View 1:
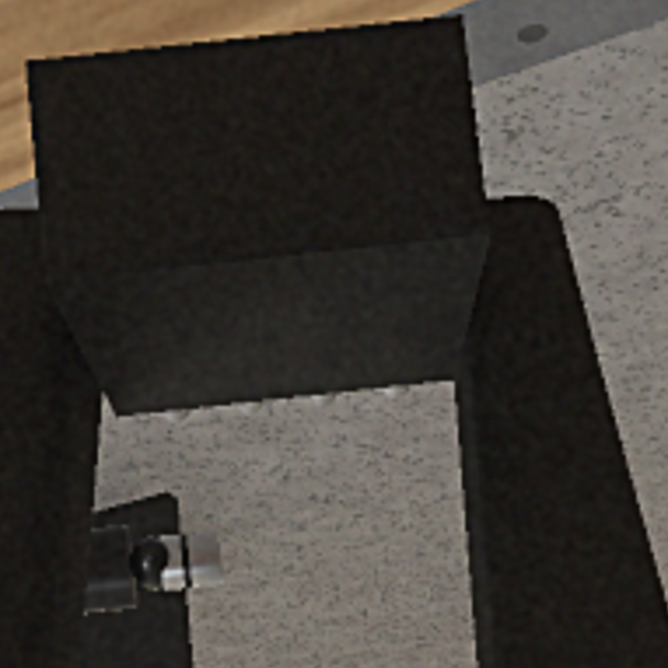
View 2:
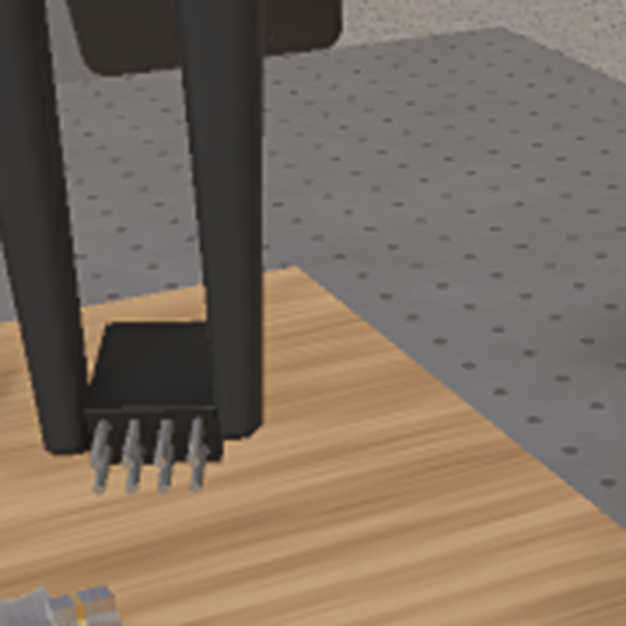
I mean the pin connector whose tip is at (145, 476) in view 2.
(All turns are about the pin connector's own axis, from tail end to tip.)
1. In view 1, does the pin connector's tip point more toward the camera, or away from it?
Away

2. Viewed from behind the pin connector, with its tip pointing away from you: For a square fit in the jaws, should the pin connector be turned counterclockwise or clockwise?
Clockwise

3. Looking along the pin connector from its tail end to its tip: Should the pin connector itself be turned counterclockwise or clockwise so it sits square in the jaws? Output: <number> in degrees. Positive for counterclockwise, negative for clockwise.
-5

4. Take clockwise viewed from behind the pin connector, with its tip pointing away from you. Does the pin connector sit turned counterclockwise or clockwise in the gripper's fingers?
Counterclockwise

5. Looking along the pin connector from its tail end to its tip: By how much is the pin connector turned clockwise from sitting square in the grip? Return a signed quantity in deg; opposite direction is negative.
-5
